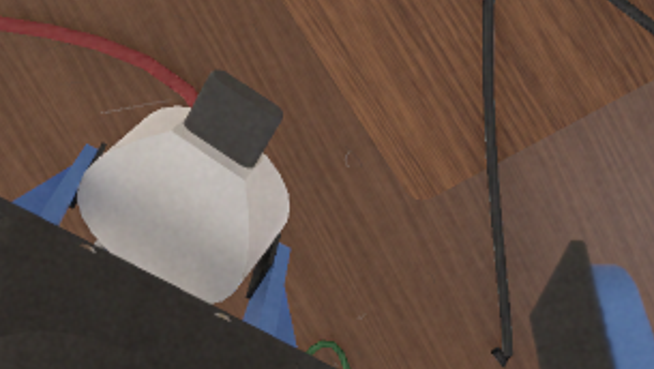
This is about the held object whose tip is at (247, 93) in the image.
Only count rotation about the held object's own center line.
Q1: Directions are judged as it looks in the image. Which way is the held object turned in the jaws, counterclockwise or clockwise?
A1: Clockwise

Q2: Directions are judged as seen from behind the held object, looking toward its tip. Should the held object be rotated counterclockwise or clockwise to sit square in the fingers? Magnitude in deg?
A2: Clockwise, 12°

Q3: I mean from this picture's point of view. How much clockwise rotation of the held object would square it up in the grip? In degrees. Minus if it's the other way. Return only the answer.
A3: -12

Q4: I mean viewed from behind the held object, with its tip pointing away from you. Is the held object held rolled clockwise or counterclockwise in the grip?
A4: Counterclockwise
